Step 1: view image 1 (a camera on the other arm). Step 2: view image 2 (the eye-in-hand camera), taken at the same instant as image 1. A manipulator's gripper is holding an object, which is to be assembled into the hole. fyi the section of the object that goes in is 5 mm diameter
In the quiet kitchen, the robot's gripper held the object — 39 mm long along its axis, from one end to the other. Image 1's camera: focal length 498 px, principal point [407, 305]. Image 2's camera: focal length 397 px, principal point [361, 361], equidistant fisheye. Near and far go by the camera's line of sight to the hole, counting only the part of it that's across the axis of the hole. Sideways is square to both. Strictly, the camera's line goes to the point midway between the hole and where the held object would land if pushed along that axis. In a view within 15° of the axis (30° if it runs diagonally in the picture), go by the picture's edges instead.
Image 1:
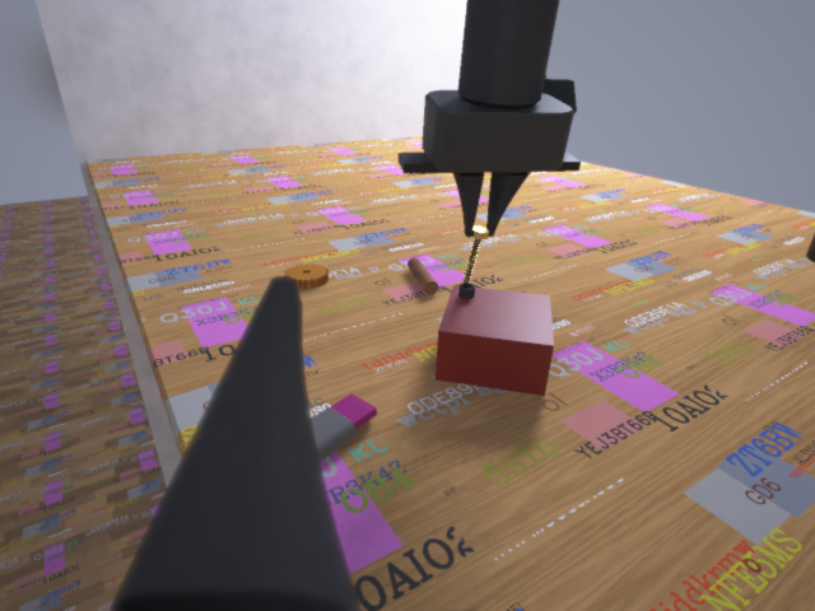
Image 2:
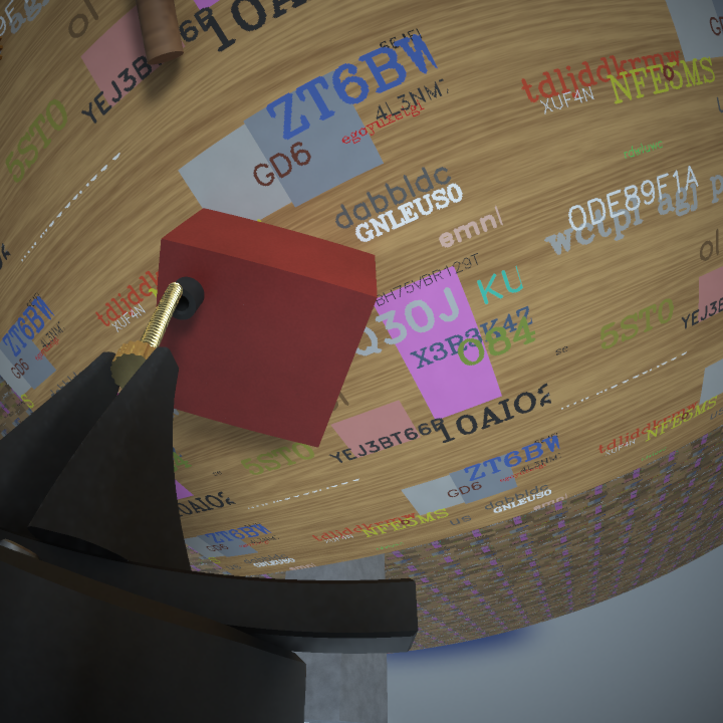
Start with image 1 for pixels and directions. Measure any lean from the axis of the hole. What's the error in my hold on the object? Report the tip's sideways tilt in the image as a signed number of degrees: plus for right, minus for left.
-9.7°
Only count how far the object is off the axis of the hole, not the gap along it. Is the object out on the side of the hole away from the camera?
Yes
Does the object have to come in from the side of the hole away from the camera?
Yes
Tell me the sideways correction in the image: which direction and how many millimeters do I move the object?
Right, 1 mm
